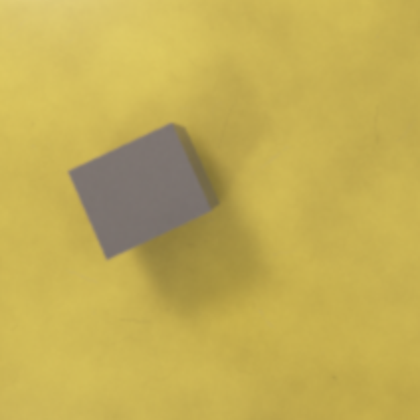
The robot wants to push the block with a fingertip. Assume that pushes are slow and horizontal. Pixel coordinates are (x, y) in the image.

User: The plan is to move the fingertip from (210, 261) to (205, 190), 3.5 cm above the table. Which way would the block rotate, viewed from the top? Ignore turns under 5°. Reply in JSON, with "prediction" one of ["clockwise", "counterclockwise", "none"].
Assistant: {"prediction": "counterclockwise"}
